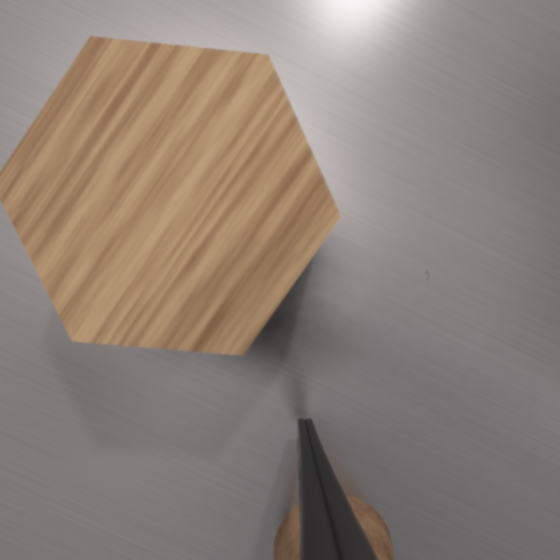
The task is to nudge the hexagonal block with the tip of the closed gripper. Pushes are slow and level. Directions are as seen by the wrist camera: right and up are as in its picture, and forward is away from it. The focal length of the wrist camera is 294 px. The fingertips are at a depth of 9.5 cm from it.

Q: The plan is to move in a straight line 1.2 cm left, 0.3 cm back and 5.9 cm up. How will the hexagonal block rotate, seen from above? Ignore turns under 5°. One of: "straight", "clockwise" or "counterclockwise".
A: counterclockwise

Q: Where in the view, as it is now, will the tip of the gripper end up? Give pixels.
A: (266, 247)

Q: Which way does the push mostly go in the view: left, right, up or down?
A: up

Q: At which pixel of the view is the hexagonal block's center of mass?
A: (189, 213)

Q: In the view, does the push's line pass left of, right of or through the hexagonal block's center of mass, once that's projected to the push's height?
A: Right of it

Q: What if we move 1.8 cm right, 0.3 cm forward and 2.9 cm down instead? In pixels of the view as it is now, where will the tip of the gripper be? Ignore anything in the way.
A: (356, 514)

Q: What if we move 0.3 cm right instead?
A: (313, 431)

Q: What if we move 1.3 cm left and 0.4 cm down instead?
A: (264, 443)

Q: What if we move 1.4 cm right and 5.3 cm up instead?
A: (346, 266)

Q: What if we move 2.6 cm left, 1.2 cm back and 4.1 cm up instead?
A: (215, 309)

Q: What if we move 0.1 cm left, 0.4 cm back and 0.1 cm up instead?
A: (301, 436)
